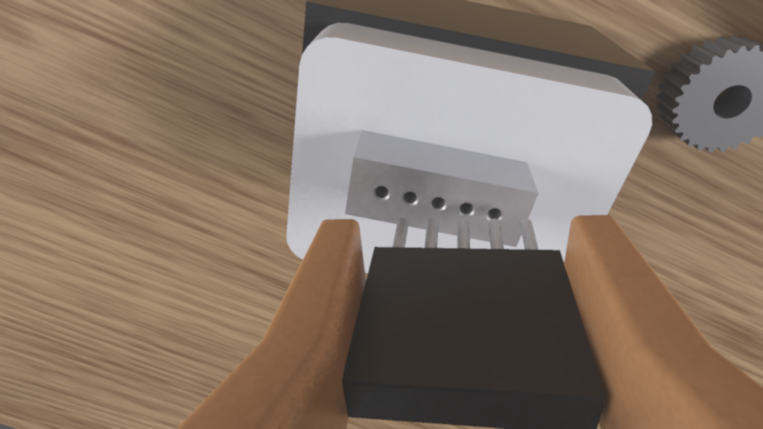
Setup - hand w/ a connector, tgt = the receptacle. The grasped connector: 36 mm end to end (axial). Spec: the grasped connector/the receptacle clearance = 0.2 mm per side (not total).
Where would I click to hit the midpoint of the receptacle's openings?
(438, 204)
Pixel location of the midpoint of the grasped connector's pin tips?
(463, 223)
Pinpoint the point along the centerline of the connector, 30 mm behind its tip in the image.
(466, 366)
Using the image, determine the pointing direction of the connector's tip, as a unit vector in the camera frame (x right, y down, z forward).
[0.13, -0.53, 0.84]
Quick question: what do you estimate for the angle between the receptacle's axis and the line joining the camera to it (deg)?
31 deg
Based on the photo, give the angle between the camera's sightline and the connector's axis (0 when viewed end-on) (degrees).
33 deg
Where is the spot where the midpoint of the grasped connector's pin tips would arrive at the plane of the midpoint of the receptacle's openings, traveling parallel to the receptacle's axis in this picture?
(461, 208)
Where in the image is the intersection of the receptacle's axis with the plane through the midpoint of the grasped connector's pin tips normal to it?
(438, 219)
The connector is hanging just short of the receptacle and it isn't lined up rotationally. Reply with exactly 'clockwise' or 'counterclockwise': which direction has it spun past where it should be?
counterclockwise
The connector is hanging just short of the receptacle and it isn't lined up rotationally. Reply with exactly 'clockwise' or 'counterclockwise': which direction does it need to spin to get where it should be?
clockwise
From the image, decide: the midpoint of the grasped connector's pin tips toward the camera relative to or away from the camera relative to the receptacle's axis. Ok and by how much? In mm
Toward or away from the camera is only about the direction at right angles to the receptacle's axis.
Away, 1 mm
